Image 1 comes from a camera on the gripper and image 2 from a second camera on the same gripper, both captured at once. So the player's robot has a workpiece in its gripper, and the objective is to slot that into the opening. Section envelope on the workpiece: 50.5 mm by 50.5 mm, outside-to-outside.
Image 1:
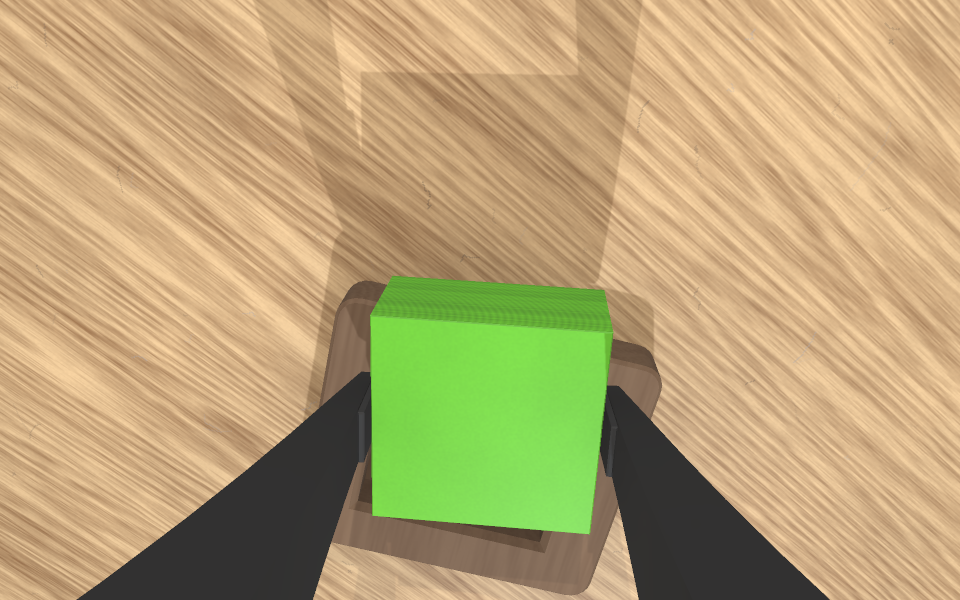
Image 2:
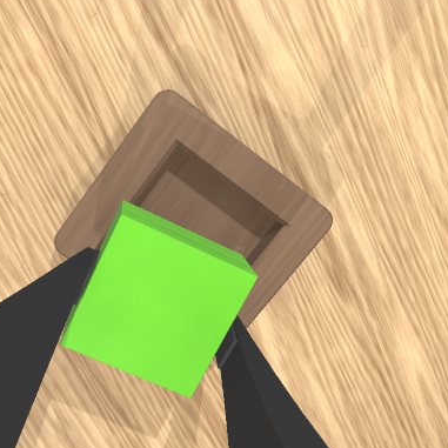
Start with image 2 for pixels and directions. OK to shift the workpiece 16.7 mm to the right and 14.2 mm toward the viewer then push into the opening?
No. Turn the workpiece 11 degrees clockwise, as seen from its tail end. Then make that move, and slide it straight in.
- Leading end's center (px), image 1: (492, 377)
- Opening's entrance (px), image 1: (469, 447)
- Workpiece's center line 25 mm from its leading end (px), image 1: (485, 428)
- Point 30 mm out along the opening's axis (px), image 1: (461, 519)
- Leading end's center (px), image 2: (154, 284)
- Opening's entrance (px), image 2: (190, 241)
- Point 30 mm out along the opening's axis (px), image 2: (198, 264)
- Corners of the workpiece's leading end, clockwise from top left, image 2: (122, 199), (241, 254), (183, 362), (68, 314)
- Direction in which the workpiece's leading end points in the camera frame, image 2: [-0.04, -0.24, 0.97]
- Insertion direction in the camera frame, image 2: [-0.02, -0.23, 0.97]
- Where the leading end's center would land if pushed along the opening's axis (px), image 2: (154, 283)
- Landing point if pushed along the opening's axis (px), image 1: (492, 375)
